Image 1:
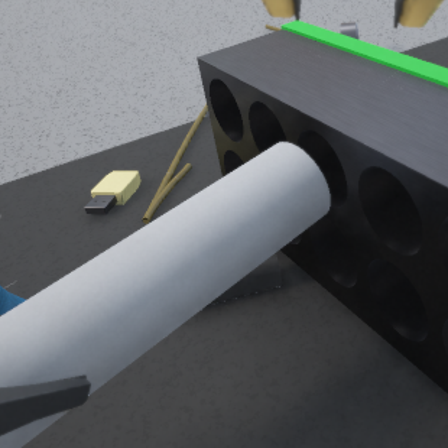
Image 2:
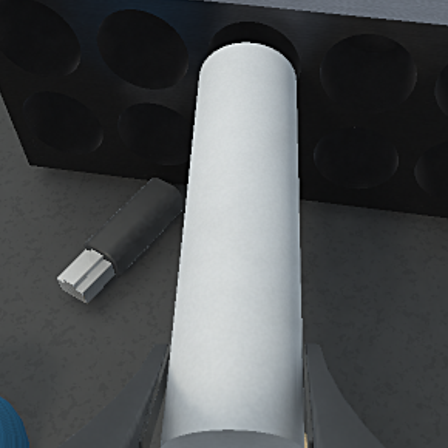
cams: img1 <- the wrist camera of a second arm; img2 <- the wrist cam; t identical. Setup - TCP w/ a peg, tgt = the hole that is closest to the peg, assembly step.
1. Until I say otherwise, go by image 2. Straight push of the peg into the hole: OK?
No. Tilt the peg's back end 10 degrees to the left, pivoting on its leading end. Then guide it straight in.
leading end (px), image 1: [299, 180]
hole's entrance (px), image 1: [321, 169]
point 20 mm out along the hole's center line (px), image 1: [273, 192]
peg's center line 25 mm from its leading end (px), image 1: [243, 218]
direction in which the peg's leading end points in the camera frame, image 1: [0.68, -0.42, 0.60]
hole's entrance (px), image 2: [253, 63]
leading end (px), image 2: [247, 82]
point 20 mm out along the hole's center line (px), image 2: [241, 104]
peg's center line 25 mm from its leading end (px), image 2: [245, 141]
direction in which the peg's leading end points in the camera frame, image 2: [0.00, -0.82, 0.58]
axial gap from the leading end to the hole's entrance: 9 mm
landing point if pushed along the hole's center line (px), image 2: [253, 63]
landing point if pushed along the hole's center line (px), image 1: [321, 169]
